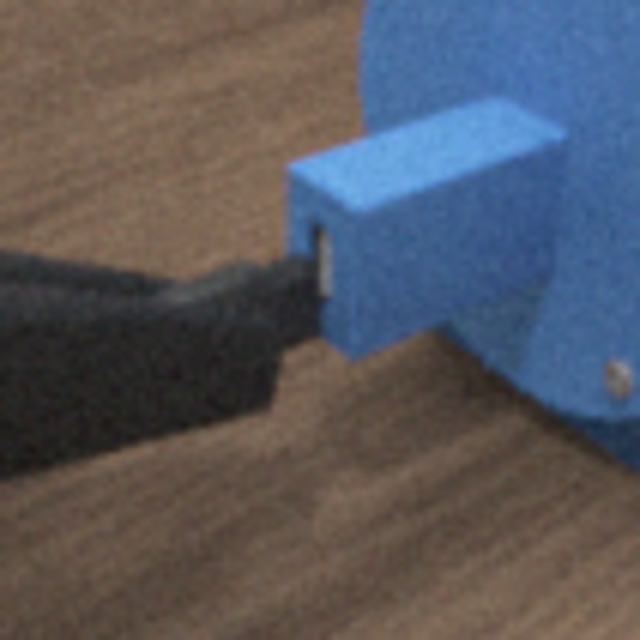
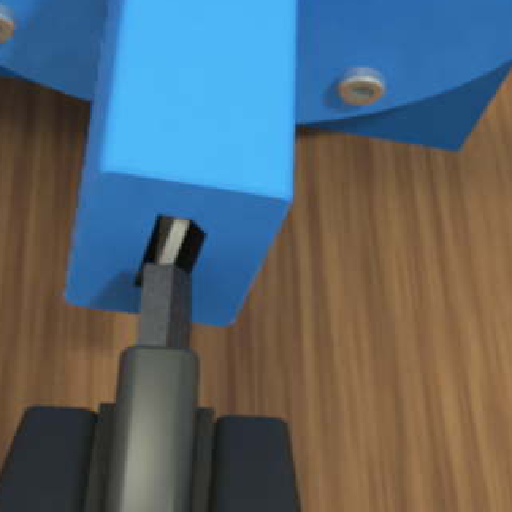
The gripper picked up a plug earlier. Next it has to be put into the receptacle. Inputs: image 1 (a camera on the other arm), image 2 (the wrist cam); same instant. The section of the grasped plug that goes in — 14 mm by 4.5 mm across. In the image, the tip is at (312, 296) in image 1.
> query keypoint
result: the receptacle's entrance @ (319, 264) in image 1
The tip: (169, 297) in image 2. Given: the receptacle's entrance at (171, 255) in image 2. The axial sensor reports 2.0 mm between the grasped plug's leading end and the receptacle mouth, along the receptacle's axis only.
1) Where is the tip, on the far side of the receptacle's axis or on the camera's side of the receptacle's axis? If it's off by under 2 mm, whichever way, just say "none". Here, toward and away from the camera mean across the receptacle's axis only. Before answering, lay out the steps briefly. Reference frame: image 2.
Image 2: tip at (169, 297), receptacle at (171, 255)
Image 1: tip at (312, 296), receptacle at (319, 264)
Let g be the gap along the axis, d the offset away from image 2's camera, and s the offset to the right in image 2
s ≈ 0.2 mm
In image 2 it looks 4.0 mm out along the axis: 0.88 g + 0.48 d = 4.0
In image 1 it looks 4.2 mm across the axis (down is positive): 0.87 d + 0.5 s = 4.2
Solving: g = 2.0 mm, d = 4.7 mm
Final answer: Far side
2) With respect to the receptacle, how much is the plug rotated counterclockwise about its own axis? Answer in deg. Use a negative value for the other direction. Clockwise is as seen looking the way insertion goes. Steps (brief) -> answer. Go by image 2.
Across its tip, its midline runs from (146, 296) to (191, 298)
Matched to the receptacle, that would run from (146, 294) to (191, 300)
So it's rolled about 11° counterclockwise
Final answer: 11
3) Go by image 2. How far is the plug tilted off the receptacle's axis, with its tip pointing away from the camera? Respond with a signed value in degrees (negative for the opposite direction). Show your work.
If it were straight, the plug would be seen about 63° from end-on
It's seen about 63° from end-on
Its tail end leans 63 - 63 = 0°
Final answer: 0
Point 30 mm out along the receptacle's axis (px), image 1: (152, 331)
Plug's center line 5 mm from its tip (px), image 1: (285, 307)
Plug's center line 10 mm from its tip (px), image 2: (160, 396)
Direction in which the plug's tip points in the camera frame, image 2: [0.04, -0.73, 0.68]
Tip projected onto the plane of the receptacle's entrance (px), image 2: (170, 278)
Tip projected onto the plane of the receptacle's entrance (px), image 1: (322, 292)
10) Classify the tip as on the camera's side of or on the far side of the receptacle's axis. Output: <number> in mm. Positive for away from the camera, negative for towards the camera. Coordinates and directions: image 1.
2.2
